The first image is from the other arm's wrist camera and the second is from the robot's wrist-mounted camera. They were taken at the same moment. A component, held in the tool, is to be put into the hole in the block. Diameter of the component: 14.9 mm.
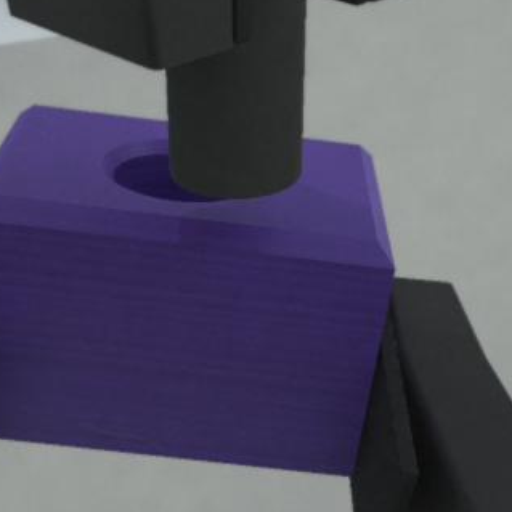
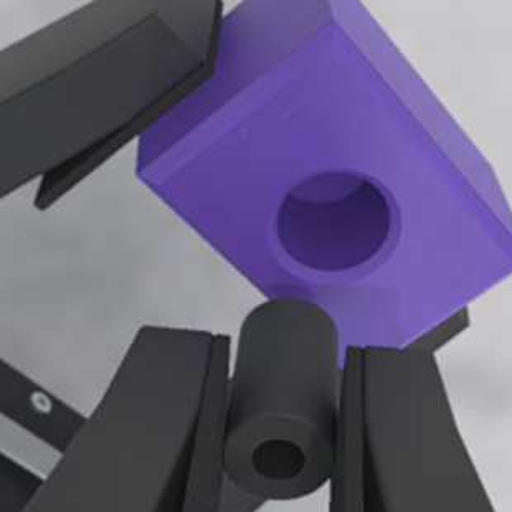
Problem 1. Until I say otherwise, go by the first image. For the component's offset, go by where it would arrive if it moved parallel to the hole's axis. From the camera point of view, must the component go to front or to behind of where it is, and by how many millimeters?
To behind, 15.2 mm

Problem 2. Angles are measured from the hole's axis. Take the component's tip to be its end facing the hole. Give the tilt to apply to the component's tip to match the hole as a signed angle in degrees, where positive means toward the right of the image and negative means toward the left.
-7°

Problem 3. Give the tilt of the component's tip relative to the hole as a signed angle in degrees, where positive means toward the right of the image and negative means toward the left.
+7°

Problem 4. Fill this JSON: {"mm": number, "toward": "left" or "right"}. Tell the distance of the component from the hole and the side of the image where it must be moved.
{"mm": 6.6, "toward": "left"}

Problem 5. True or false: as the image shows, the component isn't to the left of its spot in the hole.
True

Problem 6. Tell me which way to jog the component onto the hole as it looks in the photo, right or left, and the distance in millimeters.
Left, 6.6 millimeters

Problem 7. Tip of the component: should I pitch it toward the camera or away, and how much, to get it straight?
Toward, 3°
